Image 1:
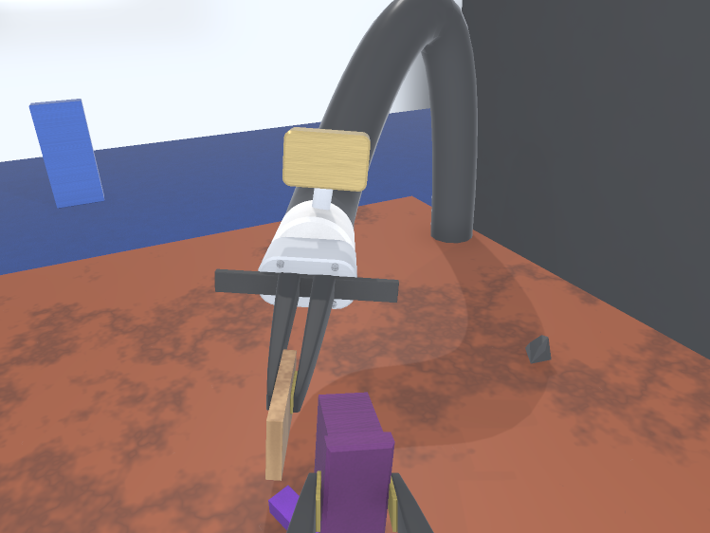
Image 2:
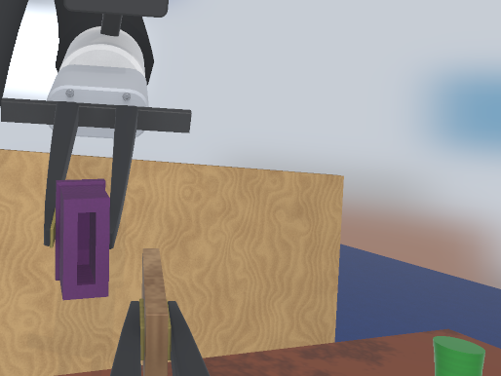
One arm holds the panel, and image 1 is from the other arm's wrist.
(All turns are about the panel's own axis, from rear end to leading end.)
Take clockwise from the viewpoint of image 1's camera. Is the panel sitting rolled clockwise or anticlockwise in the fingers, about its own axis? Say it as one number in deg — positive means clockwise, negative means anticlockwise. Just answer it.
0
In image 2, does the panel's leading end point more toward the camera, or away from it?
away
